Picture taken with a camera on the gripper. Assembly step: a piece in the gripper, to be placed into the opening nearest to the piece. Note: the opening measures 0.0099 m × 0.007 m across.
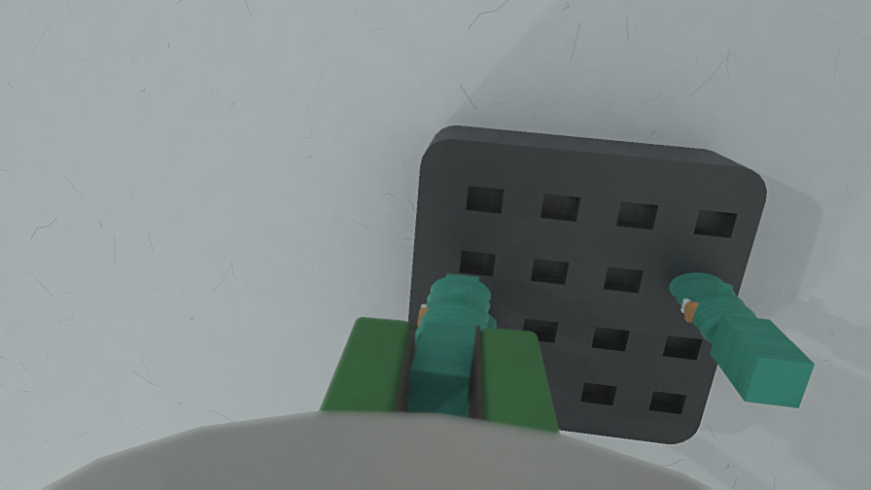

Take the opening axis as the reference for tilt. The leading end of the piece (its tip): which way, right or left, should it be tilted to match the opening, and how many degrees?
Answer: Left, 2°
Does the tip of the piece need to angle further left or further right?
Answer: Further left
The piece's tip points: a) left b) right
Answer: b
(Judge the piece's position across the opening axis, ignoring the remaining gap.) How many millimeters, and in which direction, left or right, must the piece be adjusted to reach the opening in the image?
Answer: 3.7 mm, right
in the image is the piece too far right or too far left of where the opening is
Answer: too far left
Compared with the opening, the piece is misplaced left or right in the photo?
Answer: Left
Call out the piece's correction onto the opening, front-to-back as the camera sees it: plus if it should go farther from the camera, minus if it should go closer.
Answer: -2.0 mm
